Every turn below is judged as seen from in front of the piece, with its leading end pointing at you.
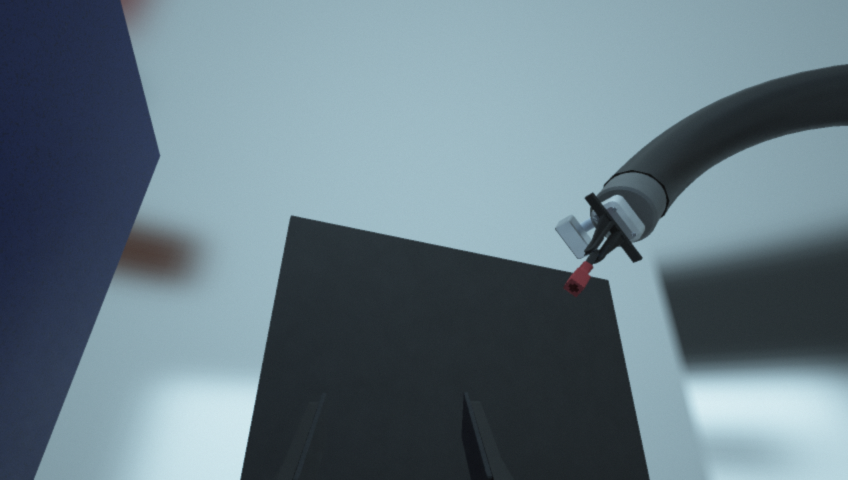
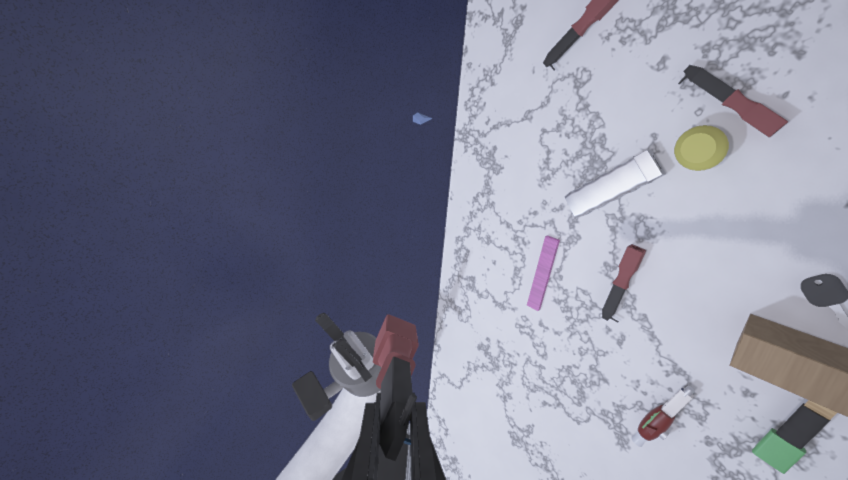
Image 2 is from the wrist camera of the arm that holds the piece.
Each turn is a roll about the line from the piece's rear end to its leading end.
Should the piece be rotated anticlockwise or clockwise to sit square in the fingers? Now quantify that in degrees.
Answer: 22 degrees clockwise
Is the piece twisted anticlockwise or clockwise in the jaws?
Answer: Anticlockwise
